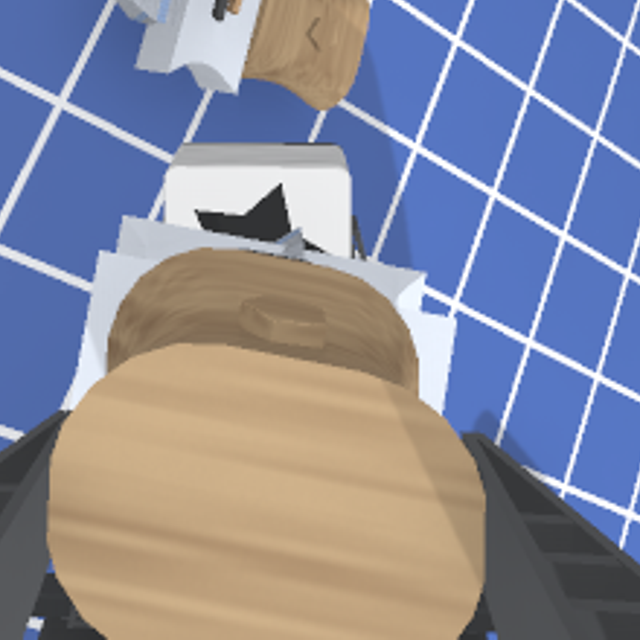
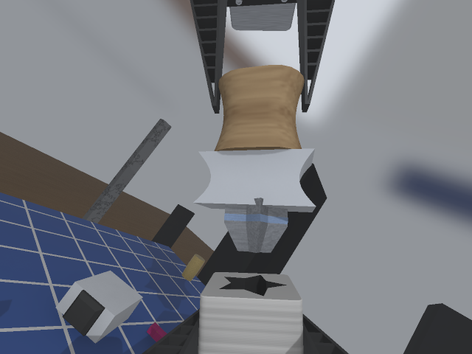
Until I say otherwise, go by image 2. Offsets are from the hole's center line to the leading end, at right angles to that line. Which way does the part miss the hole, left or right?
right

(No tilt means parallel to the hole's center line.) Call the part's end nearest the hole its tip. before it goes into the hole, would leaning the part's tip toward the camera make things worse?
yes

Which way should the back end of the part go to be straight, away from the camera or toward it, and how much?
Toward the camera, 5 degrees.

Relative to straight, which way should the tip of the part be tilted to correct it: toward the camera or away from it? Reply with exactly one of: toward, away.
away

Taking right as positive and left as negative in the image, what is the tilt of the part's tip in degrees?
-2°

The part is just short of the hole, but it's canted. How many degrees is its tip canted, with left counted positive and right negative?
+2°

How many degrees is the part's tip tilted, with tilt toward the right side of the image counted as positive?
-2°
